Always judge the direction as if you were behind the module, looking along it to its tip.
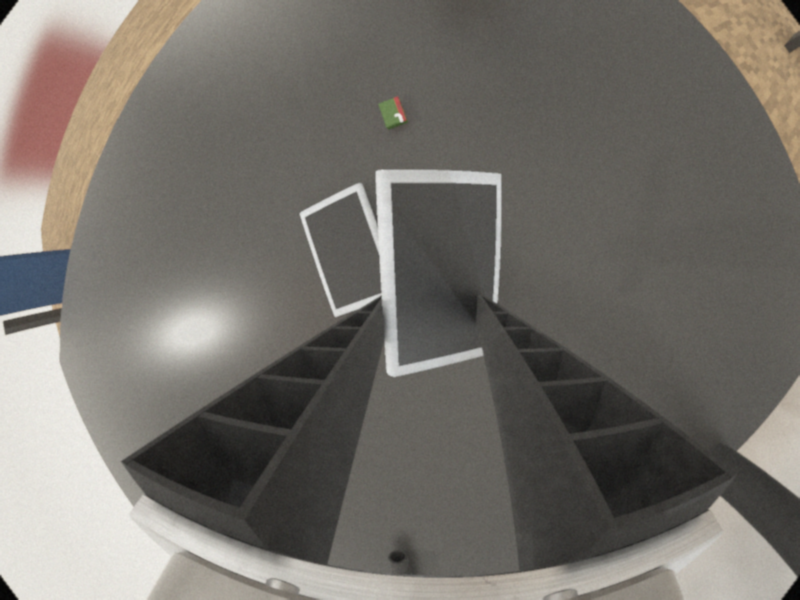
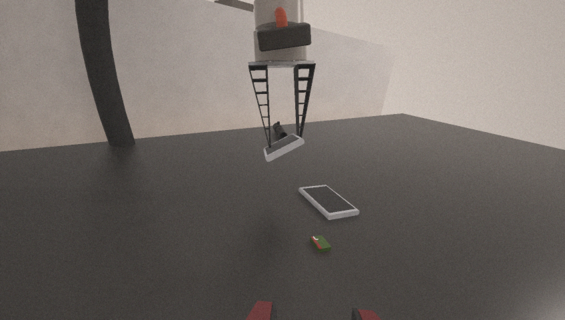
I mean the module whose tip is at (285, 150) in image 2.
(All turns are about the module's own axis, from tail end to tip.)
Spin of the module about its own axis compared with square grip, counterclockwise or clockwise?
Clockwise
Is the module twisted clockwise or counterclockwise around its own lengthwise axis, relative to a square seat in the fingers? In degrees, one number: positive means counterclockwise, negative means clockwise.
-24
